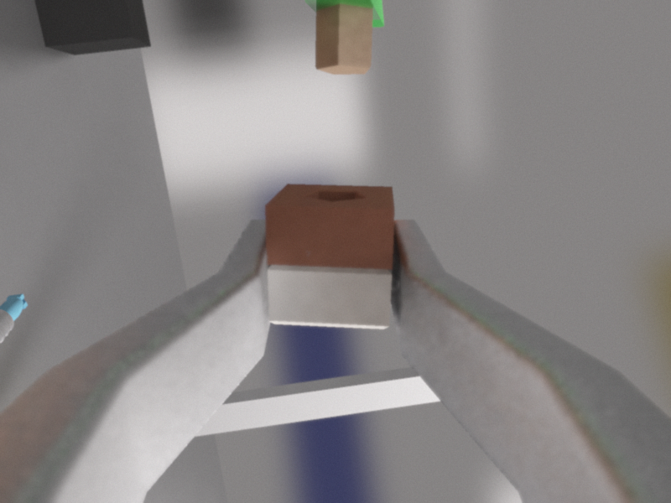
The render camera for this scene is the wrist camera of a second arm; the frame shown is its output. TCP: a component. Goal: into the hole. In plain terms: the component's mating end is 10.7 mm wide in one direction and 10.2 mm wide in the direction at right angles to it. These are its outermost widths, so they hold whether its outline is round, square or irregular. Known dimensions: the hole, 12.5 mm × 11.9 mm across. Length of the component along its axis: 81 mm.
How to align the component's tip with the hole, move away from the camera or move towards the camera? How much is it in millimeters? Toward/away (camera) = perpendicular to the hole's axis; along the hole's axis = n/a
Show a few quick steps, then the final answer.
Tip at [344, 70], hole at [334, 195]
Gap along the axis ≈ 24.0 mm
Pushed straight in, it lands at [342, 195]
Its miss has a component of 0.3 px towards the camera
Scale that way ≈ 0.91 px/mm
Offset = 0.3 / 0.91 = 0.3 mm
Final answer: 0.3 mm away
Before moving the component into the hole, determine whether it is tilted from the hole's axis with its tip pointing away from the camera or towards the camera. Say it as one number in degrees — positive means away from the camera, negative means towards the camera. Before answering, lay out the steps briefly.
If it were straight, the component would be seen about 92° from end-on
It's seen about 100° from end-on
Its back end leans 100 - 92 = 8° away from the camera, so its tip points towards the camera
Final answer: -8
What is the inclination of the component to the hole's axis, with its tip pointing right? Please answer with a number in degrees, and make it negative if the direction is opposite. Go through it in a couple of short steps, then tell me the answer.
Tip at [344, 70]
10 mm back along its center line: [346, 14]
If it were straight, that would be at [345, 13]
The difference has a component of 0.5 px right
At about 5.39 px/mm, that's 0.5 / 5.39 = 0.1 mm
Its back end leans asin(0.1 / 10) = 1° that way, so its tip points left
Final answer: -1
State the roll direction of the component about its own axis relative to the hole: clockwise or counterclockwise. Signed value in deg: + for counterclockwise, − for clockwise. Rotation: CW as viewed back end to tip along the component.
-8
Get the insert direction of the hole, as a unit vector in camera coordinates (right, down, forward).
[-0.01, 0.96, 0.28]
